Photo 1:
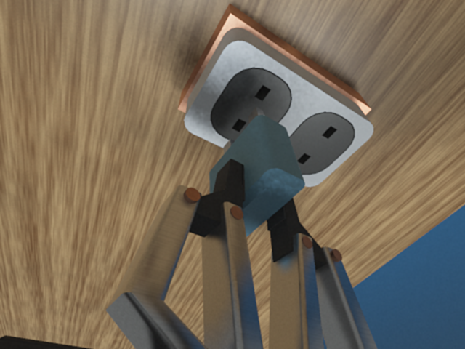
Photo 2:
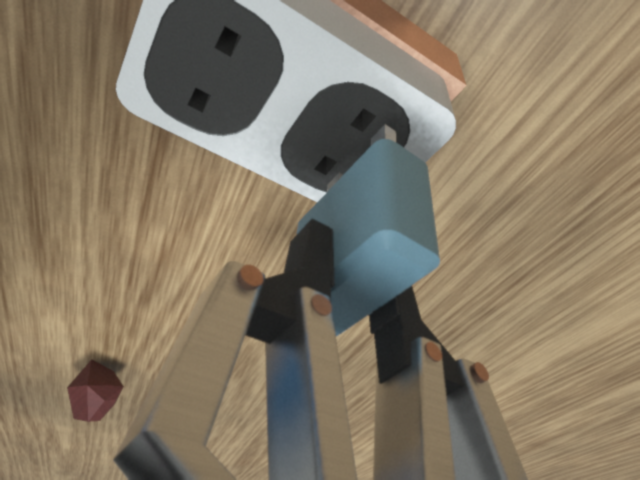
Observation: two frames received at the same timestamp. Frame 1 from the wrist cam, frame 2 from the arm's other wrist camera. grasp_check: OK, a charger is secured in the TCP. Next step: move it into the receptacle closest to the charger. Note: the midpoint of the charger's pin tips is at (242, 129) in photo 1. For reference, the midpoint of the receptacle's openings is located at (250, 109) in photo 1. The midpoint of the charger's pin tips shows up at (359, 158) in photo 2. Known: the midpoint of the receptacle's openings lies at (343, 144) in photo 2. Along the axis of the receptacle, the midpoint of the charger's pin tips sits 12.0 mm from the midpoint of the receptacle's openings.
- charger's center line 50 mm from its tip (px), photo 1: (254, 207)
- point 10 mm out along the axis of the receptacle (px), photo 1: (251, 120)
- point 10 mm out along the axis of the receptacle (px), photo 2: (343, 163)
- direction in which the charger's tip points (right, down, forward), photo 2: [0.08, -0.72, 0.69]
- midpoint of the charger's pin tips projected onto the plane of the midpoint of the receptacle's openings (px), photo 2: (359, 134)
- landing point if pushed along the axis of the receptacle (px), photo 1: (240, 116)

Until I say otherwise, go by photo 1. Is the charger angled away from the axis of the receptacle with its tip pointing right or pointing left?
left

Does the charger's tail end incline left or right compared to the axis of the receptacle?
right

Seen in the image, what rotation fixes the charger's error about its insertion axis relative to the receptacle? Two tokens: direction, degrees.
anticlockwise 2

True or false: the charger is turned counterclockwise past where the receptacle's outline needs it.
False

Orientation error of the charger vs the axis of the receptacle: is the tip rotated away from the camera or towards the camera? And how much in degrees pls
towards, 3 deg

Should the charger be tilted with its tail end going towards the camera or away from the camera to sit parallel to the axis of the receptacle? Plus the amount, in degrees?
towards, 3 deg

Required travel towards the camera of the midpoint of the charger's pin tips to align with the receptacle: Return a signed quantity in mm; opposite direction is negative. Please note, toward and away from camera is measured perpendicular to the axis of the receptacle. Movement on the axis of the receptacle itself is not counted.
3

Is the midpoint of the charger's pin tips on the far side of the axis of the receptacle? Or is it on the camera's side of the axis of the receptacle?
far side

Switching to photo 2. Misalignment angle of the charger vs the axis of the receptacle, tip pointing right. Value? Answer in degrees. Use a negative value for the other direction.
2

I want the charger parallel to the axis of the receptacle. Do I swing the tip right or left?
left
